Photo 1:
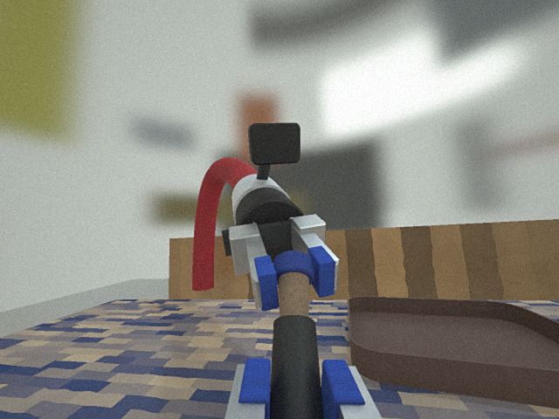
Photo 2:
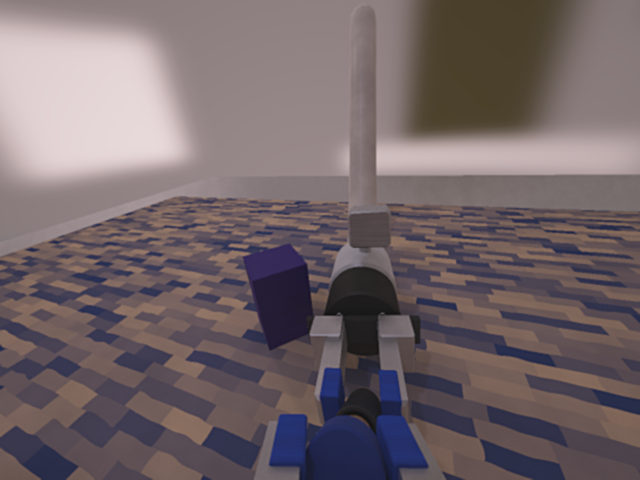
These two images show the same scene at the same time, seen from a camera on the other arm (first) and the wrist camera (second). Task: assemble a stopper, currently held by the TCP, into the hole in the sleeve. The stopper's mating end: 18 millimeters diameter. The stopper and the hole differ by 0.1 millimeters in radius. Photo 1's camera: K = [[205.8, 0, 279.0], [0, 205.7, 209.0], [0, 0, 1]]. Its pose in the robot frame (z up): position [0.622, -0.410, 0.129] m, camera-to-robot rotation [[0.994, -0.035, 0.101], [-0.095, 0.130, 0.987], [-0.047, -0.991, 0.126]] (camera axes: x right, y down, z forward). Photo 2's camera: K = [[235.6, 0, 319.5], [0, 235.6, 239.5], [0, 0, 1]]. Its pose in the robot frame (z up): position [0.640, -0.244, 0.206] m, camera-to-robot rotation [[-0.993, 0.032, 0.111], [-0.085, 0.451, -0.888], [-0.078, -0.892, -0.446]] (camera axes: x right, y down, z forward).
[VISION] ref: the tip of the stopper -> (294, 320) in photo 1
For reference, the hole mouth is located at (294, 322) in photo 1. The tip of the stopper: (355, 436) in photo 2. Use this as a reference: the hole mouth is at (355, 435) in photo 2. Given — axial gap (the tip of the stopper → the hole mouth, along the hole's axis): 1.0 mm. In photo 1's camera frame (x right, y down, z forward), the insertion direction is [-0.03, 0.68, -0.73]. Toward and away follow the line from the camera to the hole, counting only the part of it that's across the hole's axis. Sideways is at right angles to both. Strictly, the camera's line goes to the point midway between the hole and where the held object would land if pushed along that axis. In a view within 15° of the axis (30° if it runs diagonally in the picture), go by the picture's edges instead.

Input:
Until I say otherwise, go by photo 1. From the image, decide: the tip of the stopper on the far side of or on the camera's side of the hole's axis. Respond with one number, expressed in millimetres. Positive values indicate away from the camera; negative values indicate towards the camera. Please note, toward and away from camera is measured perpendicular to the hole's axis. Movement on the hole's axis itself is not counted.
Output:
0
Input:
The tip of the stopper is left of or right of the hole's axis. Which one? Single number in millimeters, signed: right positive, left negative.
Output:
0
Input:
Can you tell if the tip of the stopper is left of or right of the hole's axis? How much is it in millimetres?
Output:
0 mm
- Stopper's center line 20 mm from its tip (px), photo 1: (293, 284)
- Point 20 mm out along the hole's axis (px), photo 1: (293, 285)
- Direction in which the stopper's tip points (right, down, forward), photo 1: [-0.03, 0.68, -0.73]
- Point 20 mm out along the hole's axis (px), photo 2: (349, 454)
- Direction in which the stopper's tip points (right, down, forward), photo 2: [0.24, 0.40, 0.89]
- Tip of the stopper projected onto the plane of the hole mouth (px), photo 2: (355, 435)
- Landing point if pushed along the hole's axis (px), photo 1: (294, 322)
